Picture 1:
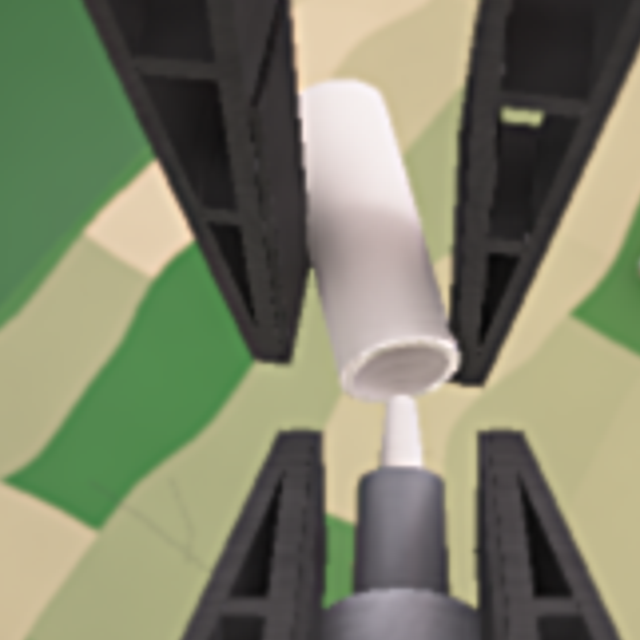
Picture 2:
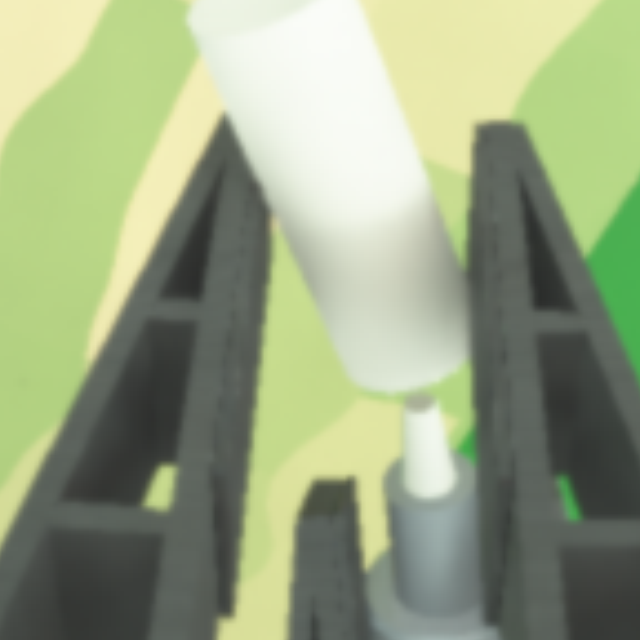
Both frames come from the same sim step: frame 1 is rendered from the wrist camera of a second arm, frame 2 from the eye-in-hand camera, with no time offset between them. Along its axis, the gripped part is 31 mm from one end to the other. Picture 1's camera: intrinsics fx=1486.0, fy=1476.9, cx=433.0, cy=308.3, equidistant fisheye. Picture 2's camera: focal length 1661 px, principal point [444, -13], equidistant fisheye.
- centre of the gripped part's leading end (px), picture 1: [400, 373]
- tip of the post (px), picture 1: [400, 402]
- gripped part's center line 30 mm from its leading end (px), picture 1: [333, 125]
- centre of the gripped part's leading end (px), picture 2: [414, 344]
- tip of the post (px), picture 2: [419, 402]
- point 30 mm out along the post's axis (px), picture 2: [377, 57]
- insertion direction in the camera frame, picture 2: [0.08, 0.89, 0.45]
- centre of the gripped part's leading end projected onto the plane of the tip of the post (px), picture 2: [419, 386]
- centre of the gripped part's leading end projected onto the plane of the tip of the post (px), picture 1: [400, 413]

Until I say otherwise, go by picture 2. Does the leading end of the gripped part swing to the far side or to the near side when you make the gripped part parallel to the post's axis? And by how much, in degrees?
far side, 1°

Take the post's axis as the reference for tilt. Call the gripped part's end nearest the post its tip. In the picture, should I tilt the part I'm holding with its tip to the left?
Yes

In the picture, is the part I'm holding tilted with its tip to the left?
No

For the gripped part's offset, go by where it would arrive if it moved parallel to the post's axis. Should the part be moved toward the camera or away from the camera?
toward the camera

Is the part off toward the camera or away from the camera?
away from the camera
